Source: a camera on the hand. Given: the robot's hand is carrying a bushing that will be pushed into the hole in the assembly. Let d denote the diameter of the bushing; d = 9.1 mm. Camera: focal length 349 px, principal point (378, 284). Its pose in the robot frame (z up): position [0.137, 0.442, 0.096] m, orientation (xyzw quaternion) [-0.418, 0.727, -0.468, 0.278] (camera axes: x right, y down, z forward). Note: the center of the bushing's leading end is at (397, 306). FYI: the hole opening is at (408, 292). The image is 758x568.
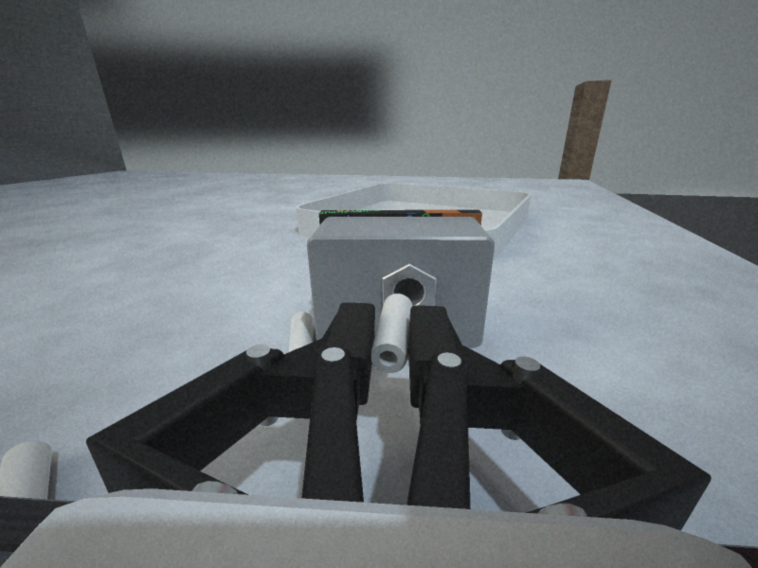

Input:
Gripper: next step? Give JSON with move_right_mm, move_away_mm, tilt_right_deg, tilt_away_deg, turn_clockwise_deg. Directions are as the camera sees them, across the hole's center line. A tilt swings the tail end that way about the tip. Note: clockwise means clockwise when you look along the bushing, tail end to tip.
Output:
{"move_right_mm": 3.6, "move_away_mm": -1.4, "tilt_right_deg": 5, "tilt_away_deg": 0, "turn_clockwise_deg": 0}

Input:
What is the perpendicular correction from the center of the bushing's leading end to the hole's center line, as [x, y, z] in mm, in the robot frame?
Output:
[-1.9, -3.0, 1.5]

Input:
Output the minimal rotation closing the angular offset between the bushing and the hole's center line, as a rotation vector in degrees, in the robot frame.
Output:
[0, 0, 5]

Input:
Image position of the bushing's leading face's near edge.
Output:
(397, 293)

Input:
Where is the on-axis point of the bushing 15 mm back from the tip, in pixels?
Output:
(393, 332)

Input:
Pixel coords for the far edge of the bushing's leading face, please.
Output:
(398, 319)

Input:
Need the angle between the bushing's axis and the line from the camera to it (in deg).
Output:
28.1

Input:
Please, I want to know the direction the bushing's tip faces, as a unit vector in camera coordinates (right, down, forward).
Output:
[0.14, -0.40, 0.90]

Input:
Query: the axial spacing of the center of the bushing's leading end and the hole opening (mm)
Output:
7.1

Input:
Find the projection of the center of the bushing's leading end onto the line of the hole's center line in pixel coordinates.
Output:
(409, 302)

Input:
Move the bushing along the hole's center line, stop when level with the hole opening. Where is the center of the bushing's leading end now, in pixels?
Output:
(398, 296)
